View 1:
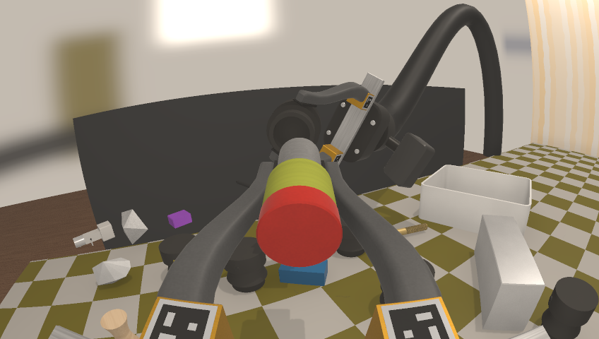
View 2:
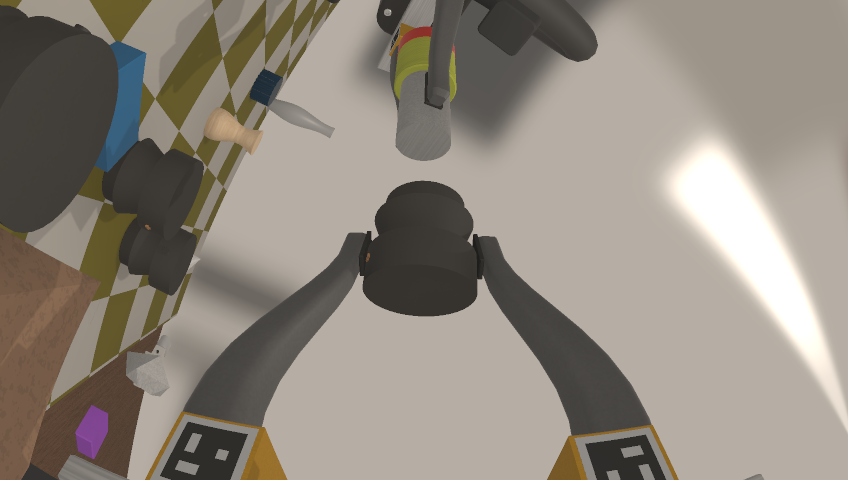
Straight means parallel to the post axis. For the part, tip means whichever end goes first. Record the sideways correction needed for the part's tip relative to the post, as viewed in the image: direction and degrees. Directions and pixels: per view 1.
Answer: Right, 5°

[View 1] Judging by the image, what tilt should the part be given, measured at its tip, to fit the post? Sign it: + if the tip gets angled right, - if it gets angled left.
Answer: 5°

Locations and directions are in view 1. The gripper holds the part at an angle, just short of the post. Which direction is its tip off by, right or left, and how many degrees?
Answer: Left, 5 degrees

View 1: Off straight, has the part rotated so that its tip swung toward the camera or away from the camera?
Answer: Toward the camera

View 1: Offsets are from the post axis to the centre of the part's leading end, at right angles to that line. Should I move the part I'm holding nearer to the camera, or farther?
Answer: I should move it farther.

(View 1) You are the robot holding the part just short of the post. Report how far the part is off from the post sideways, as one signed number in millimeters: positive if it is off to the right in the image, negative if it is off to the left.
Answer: -5.2 mm

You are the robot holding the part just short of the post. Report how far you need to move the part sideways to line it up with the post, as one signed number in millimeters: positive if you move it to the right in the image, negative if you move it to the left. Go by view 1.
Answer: +5.2 mm
